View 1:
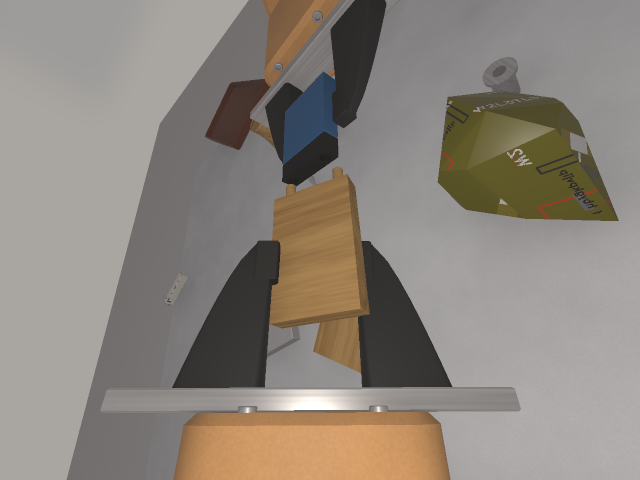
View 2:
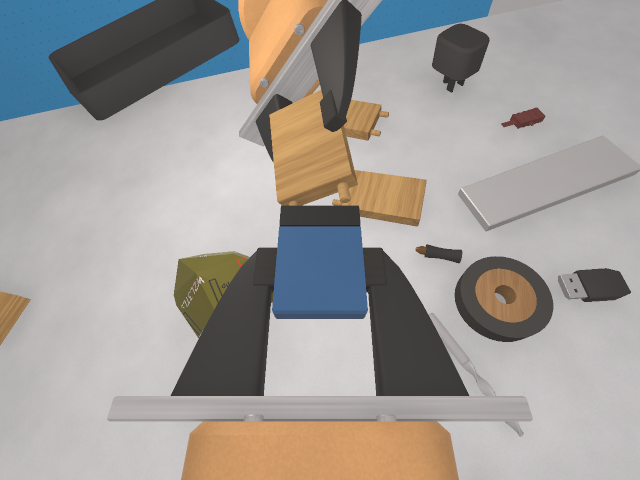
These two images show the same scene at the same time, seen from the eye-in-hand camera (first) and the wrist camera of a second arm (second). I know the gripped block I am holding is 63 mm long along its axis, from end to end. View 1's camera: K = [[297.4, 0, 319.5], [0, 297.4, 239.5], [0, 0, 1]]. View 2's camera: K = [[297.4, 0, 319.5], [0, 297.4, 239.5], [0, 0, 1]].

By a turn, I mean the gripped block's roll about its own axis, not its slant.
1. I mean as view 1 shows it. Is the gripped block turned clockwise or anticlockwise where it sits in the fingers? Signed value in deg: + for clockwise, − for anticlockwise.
-27.8
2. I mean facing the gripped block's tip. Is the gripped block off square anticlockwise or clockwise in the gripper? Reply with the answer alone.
clockwise
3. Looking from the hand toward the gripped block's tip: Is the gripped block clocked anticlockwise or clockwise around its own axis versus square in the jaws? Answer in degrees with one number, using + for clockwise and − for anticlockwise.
-27.8
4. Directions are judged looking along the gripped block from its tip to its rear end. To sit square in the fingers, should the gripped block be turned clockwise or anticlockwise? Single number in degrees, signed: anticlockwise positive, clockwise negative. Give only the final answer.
27.8
